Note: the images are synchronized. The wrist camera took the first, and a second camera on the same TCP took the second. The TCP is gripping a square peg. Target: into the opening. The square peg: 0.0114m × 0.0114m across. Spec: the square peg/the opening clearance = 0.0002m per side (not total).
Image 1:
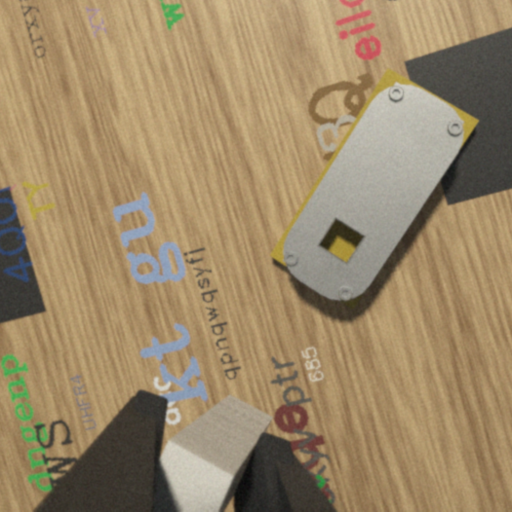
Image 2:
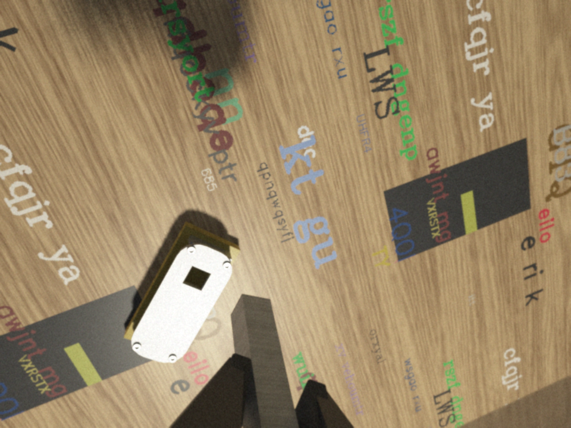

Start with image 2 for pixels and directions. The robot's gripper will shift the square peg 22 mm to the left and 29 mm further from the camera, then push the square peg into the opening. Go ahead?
Not yet. Tilt the square peg's rear end 3° to the right and 16° nearer to the camera, pivoting on its tip. Roll it 9° clockwise, as seen from its rear end. Then make that move, and slide it straight in.
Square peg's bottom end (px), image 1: (241, 428)
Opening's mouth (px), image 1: (341, 241)
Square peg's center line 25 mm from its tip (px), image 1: (221, 450)
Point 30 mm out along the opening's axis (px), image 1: (337, 258)
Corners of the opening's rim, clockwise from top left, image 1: (335, 219), (364, 236), (346, 264), (318, 246)
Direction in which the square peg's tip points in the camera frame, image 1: [0.18, 0.22, 0.96]
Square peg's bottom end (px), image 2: (250, 306)
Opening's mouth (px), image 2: (196, 278)
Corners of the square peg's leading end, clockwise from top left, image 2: (241, 293), (270, 299), (258, 319), (230, 314)
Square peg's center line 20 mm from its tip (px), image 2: (257, 351)
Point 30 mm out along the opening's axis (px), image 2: (198, 305)
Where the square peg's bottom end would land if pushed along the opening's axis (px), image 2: (228, 227)
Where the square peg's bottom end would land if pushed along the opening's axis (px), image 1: (285, 320)
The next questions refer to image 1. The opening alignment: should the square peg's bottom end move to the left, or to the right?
Right
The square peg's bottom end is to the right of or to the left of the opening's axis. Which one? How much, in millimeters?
20 mm left
